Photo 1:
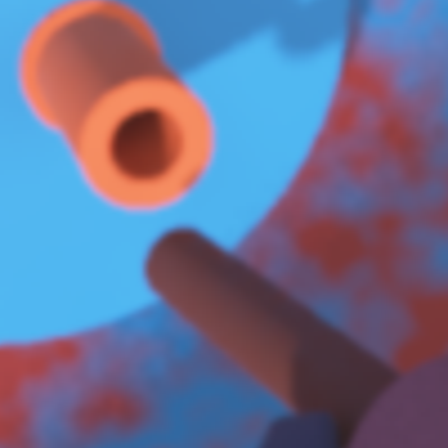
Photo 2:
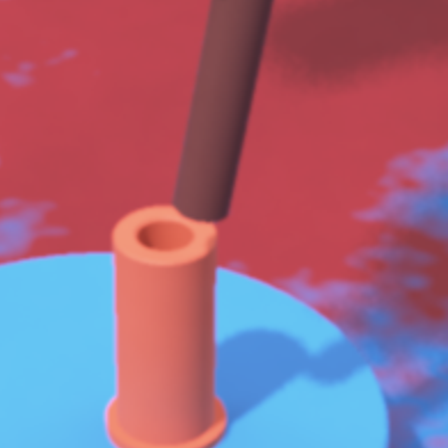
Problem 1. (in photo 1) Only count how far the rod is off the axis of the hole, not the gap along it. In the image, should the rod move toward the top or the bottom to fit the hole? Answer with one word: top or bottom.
top
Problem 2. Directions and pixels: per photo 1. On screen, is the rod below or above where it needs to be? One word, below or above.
below
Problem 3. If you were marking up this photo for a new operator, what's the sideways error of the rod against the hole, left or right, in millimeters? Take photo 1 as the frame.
Right, 1 mm
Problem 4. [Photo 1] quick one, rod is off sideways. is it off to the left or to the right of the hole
to the right
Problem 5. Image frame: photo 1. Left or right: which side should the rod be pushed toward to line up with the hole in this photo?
left
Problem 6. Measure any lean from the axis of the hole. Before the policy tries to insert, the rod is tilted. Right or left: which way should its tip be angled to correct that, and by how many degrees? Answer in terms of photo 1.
Right, 11 degrees
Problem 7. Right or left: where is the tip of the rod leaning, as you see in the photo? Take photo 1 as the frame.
left
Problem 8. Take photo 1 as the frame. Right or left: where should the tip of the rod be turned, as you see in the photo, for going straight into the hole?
right
